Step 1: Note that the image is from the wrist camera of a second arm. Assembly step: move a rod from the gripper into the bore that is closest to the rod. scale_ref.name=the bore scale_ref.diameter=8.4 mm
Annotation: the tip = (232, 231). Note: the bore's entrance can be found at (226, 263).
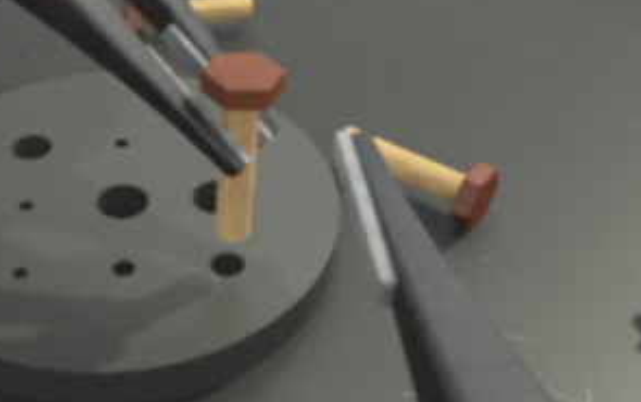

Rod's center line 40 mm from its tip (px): (242, 87)
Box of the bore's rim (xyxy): [210, 251, 243, 275]
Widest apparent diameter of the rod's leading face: 34 px
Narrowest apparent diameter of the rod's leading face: 21 px
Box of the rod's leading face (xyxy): [215, 221, 249, 242]
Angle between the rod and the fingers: 51°
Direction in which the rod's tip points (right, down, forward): [-0.02, 0.79, 0.61]
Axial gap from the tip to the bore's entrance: 11 mm
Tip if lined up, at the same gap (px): (227, 229)
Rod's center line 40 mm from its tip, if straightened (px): (236, 93)
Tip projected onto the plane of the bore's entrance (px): (231, 265)
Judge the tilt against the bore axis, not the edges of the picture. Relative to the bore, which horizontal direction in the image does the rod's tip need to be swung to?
Right
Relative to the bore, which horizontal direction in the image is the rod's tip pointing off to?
Left
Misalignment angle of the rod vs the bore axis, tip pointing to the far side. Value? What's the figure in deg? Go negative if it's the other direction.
-4
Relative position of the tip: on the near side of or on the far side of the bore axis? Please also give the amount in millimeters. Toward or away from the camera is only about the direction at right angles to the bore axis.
Near side, 1 mm
